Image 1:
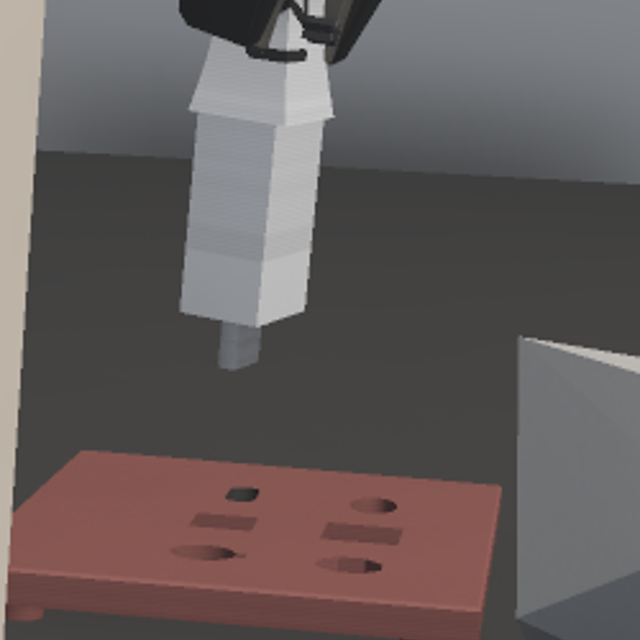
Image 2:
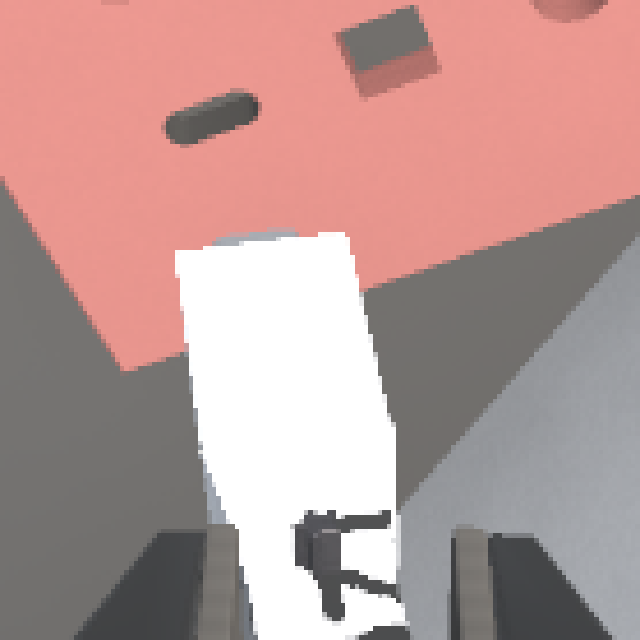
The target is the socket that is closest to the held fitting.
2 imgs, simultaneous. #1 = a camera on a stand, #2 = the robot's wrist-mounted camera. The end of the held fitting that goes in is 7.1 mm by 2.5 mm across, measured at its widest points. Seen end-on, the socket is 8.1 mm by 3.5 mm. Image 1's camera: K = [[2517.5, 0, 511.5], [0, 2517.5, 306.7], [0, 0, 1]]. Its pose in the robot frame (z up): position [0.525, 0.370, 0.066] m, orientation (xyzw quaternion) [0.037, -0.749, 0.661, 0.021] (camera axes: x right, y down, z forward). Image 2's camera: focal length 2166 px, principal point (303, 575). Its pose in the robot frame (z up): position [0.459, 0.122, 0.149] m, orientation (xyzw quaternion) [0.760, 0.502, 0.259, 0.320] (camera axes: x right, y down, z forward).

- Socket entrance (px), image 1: (242, 494)
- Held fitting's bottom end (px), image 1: (238, 363)
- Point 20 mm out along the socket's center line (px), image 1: (254, 322)
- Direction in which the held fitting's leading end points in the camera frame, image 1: [-0.11, 0.97, 0.20]
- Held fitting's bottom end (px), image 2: (255, 244)
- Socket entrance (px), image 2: (211, 118)
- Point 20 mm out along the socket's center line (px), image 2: (223, 283)
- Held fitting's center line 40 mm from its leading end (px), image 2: (325, 627)
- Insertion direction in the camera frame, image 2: [-0.07, -0.75, 0.66]
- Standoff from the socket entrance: 15 mm
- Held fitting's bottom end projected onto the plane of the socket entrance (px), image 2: (244, 119)
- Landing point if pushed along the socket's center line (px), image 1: (229, 497)

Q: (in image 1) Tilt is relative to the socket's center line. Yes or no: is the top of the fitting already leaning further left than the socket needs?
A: no

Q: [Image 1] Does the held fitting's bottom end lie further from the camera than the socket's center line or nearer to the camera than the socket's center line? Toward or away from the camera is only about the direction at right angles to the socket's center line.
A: Nearer

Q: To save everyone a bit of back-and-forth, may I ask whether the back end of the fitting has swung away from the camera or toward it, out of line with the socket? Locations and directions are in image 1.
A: Toward

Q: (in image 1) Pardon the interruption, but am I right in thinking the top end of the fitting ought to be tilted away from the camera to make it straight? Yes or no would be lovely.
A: Yes

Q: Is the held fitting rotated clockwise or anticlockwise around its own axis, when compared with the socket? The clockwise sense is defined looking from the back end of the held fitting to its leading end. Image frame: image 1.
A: Clockwise

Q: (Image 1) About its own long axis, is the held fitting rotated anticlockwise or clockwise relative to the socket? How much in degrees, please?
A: Clockwise, 19 degrees
